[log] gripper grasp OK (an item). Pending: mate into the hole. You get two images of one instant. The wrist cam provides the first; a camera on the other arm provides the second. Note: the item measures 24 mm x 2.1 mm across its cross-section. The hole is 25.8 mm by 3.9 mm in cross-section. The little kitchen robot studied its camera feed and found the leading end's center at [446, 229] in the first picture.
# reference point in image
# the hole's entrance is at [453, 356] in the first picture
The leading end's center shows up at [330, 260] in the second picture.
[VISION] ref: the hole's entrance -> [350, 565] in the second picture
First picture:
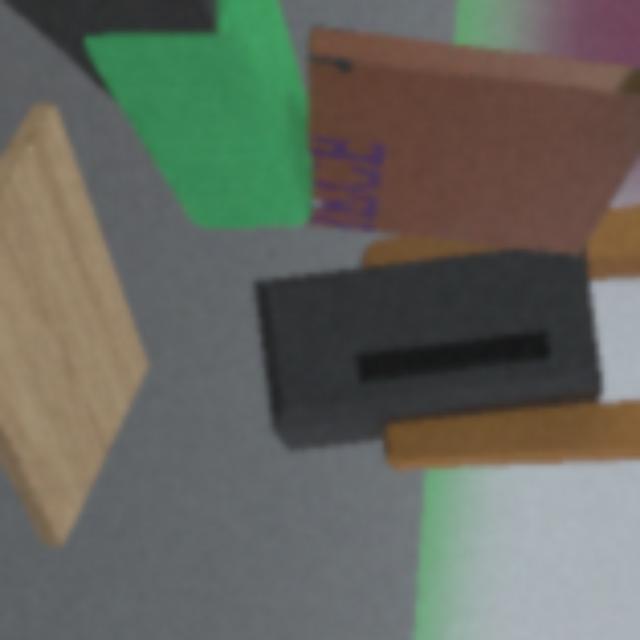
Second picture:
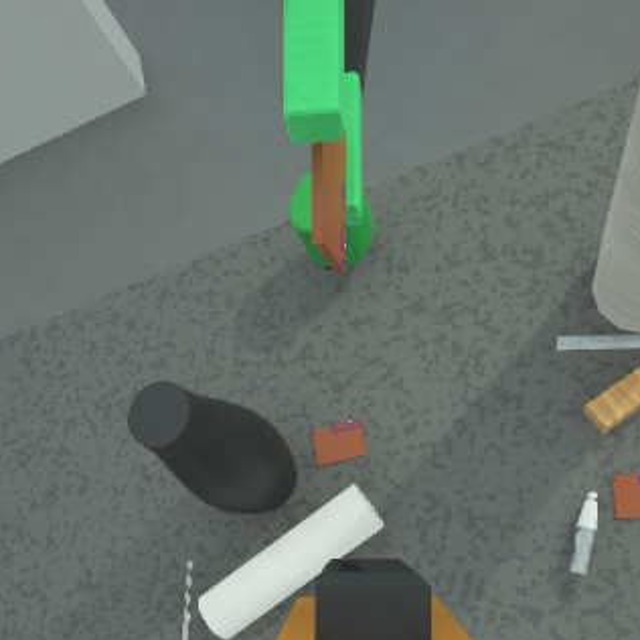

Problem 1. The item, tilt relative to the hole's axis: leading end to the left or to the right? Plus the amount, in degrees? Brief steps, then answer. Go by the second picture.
Leading end at [330, 260]
20 mm back along its center line: [330, 162]
If it were straight, that would be at [331, 168]
The difference has a component of 0.5 px to the left
At about 4.74 px/mm, that's 0.5 / 4.74 = 0.1 mm
Its back end leans asin(0.1 / 20) = 0° that way
=> 0 degrees
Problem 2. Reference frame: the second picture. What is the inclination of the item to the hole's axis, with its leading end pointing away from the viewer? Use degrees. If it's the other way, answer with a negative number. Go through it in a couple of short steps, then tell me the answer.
If it were straight, the item would be seen about 112° from end-on
It's seen about 105° from end-on
Its back end leans 112 - 105 = 7° toward the viewer, so its leading end points away from the viewer
=> 7
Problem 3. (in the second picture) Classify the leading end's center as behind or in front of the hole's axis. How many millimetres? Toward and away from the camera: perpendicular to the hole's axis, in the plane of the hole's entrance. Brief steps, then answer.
The second picture: leading end at [330, 260], hole at [350, 565]
The first picture: leading end at [446, 229], hole at [453, 356]
Let g be the gap along the axis, d the offset away from the second picture's camera, and s the offset to the right in the second picture
s ≈ -4.1 mm
In the second picture it looks 63.9 mm out along the axis: 1.0 g + 0.07 d = 63.9
In the first picture it looks 0.5 mm across the axis (right is positive): -1.0 d - 0.04 s = 0.5
Solving: g = 63.9 mm, d = -0.3 mm
=> in front, 0.3 mm
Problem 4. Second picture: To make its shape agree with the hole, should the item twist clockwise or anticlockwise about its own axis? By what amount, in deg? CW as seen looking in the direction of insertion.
anticlockwise, 11 degrees
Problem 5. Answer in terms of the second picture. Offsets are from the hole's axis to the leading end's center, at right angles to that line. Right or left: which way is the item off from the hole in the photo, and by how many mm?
Left, 4.1 mm
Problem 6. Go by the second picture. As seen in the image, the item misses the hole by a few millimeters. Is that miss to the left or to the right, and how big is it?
To the left, 4.1 mm
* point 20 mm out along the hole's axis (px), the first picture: [449, 316]
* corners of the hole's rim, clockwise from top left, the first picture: [355, 354], [547, 329], [551, 359], [358, 383]
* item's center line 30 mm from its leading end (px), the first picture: [490, 77]
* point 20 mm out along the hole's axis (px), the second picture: [350, 469]
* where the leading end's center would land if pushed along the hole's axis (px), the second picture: [330, 565]
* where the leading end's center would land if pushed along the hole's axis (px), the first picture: [459, 387]
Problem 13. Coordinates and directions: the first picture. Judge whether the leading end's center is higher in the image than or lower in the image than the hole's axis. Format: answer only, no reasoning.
lower
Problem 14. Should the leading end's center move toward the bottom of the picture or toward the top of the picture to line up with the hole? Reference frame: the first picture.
up
